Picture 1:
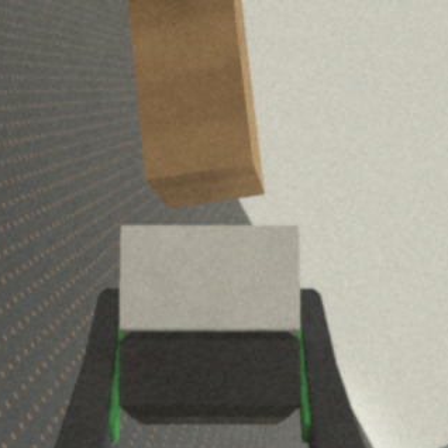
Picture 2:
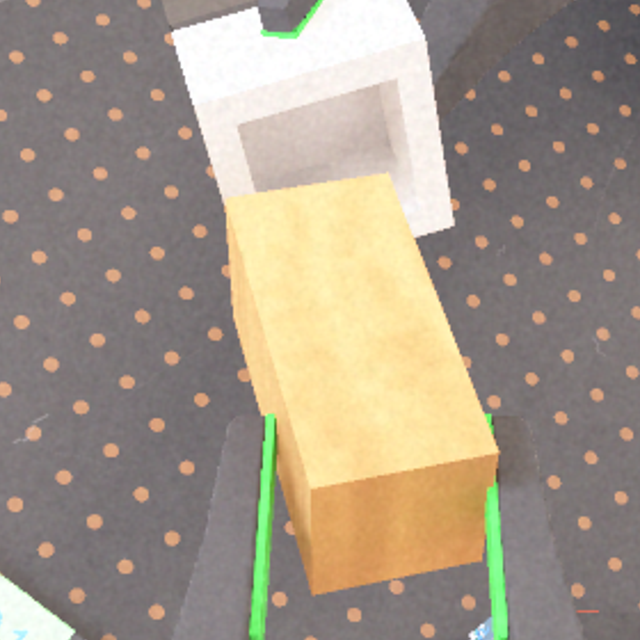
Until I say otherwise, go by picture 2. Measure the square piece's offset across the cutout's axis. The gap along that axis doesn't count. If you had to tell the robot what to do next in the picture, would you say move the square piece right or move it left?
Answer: I'd say move it right.

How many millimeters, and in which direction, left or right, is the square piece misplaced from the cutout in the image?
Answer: 5.7 mm, left

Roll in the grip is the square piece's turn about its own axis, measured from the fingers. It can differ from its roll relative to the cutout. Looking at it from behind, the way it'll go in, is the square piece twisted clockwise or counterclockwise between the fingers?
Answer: clockwise

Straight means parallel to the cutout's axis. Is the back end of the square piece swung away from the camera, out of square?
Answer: Yes

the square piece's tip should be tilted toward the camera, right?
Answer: no

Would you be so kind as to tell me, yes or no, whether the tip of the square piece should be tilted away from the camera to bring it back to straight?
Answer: Yes

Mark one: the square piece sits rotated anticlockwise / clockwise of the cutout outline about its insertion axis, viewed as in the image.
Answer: clockwise

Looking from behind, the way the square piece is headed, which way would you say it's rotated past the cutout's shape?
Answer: Clockwise.

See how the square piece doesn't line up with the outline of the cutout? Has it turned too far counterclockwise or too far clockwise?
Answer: clockwise
